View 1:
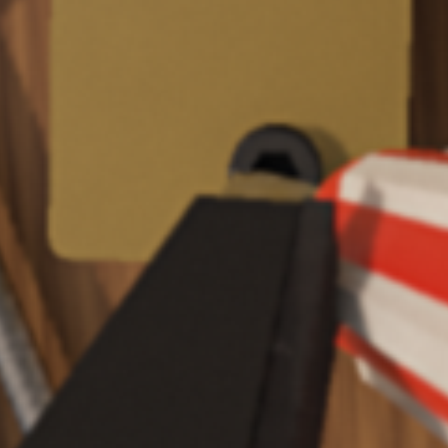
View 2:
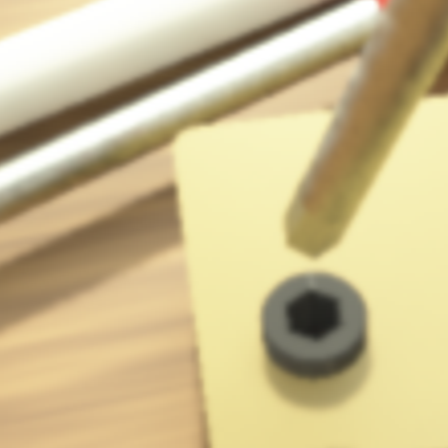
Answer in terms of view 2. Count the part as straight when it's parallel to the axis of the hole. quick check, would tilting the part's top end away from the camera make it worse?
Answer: no
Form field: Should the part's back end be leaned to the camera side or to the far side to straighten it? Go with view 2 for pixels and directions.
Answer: The back end should be leaned 12.6° to the far side.
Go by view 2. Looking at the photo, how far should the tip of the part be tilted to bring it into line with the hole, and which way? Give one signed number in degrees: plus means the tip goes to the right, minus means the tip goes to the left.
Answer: 12.1°
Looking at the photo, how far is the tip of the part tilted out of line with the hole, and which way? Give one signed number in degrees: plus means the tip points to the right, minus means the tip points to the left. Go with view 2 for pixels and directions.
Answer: -12.1°
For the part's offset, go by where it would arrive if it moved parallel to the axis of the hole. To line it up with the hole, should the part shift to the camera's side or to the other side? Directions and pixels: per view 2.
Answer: the camera's side
